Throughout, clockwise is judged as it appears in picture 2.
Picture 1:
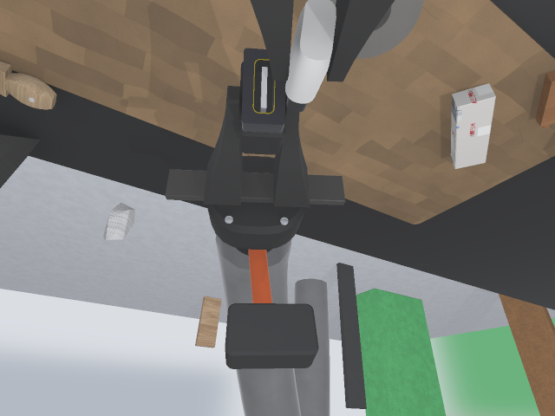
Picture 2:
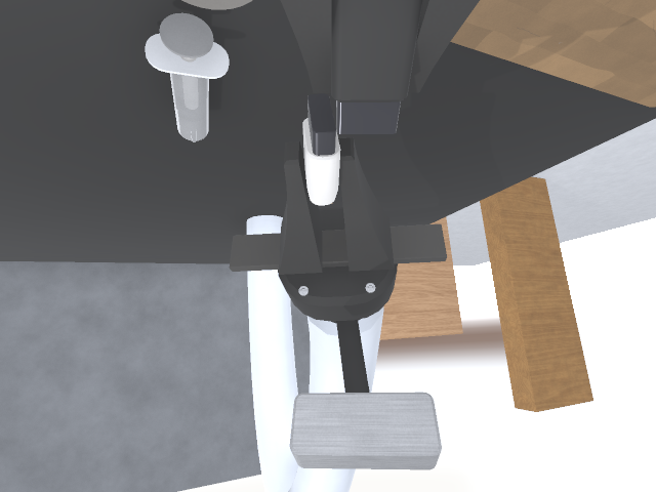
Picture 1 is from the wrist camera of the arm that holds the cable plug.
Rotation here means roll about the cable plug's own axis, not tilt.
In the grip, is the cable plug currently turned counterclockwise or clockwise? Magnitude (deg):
6.9° counterclockwise
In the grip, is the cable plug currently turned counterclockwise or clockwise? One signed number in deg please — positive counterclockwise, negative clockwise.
6.9
